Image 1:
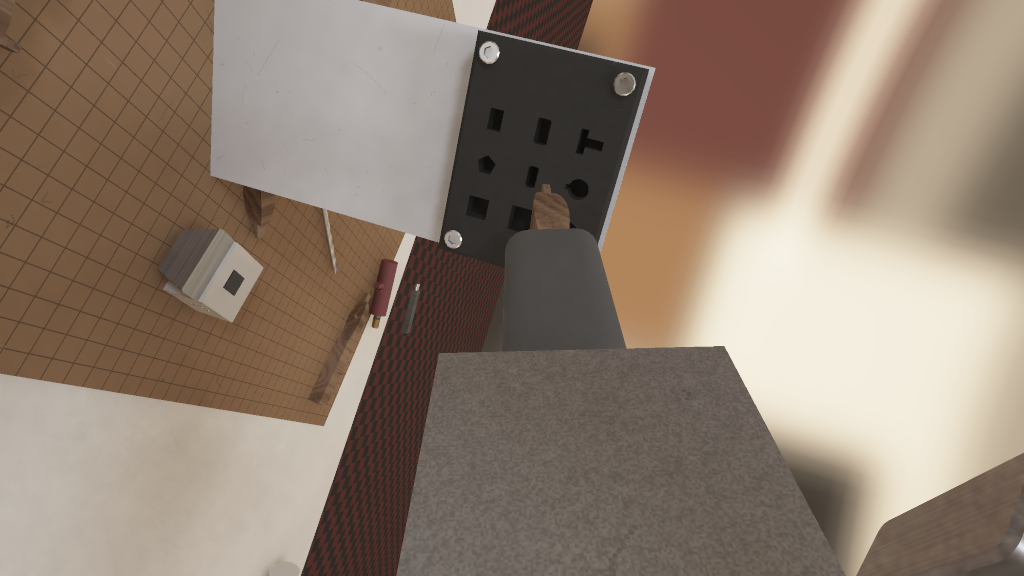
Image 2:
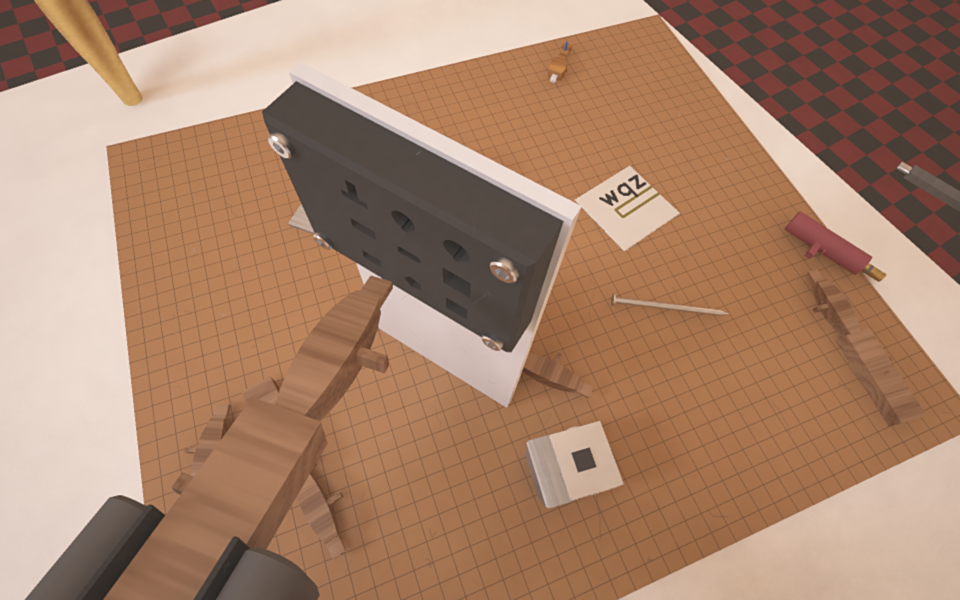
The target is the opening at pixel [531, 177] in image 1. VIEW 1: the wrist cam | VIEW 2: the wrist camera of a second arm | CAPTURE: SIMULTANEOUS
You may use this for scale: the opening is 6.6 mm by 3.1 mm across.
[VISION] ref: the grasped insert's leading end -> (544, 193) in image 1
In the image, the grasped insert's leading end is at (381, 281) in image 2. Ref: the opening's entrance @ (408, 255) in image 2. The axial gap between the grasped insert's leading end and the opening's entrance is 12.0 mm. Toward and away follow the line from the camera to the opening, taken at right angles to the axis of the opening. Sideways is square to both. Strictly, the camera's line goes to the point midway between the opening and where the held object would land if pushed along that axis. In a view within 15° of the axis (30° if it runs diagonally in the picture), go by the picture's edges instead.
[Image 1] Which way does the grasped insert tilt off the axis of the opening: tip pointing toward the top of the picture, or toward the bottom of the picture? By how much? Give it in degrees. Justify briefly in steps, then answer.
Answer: Tip at (544, 193)
20 mm back along its center line: (548, 222)
If it were straight, that would be at (531, 203)
The difference has a component of 19.2 px toward the bottom of the picture
At about 3.8 px/mm, that's 19.2 / 3.8 = 5.1 mm
Its tail end leans asin(5.1 / 20) = 15° that way, so its tip points toward the top of the picture
Final answer: up, 15°
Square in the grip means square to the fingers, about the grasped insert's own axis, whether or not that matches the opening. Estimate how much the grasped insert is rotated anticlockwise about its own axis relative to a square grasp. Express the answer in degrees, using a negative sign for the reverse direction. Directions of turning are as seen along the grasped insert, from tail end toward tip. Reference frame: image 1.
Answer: -8
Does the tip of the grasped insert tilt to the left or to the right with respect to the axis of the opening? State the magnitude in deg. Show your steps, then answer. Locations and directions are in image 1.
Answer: Tip at (544, 193)
20 mm back along its center line: (548, 222)
If it were straight, that would be at (531, 203)
The difference has a component of 16.2 px to the right
At about 3.76 px/mm, that's 16.2 / 3.76 = 4.3 mm
Its tail end leans asin(4.3 / 20) = 12° that way, so its tip points to the left
Final answer: left, 12°
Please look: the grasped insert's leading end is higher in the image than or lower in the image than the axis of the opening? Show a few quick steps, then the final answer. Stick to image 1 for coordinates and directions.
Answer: Tip at (544, 193), opening at (531, 177)
Gap along the axis ≈ 12.0 mm
Pushed straight in, it lands at (551, 188)
Its miss has a component of 10.3 px toward the bottom of the picture
Scale that way ≈ 3.19 px/mm
Offset = 10.3 / 3.19 = 3.2 mm
Final answer: lower
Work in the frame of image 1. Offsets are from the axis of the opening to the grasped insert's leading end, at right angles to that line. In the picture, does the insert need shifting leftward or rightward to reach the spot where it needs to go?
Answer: It needs shifting leftward.
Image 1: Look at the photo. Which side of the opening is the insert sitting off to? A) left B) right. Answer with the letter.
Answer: B
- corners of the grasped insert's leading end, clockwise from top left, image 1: (542, 183), (550, 184), (547, 202), (539, 201)
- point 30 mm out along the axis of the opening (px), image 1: (509, 188)
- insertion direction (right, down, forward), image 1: [0.23, -0.30, 0.93]
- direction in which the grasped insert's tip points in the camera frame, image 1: [0.01, -0.54, 0.84]
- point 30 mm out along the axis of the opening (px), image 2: (332, 350)
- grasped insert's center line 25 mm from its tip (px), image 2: (326, 367)
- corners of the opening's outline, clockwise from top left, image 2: (397, 246), (419, 258), (420, 264), (398, 252)
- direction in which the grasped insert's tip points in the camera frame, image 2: [0.32, -0.69, 0.65]
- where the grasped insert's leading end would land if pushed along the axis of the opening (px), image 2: (412, 244)
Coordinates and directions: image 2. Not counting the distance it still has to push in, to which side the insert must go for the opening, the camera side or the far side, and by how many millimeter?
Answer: To the far side, 7.1 mm.
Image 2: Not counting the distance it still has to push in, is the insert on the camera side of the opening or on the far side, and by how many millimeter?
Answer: On the camera side, 7.1 mm.
